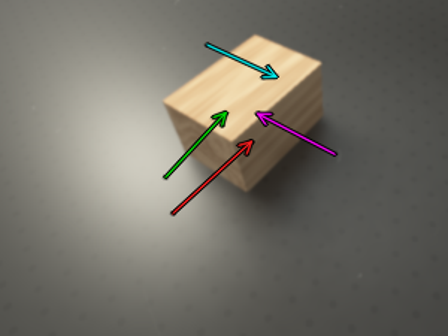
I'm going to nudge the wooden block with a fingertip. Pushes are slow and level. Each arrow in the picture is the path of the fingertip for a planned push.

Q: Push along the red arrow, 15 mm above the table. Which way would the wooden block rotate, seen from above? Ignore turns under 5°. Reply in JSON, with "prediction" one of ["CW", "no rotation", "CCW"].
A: {"prediction": "CCW"}
